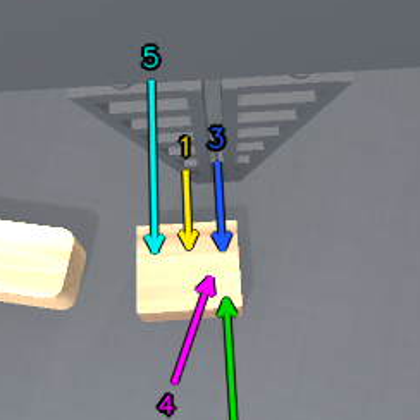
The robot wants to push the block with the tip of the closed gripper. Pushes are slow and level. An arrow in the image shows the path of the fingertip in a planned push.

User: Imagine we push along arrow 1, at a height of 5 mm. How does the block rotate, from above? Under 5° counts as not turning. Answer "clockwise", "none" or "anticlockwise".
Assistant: none
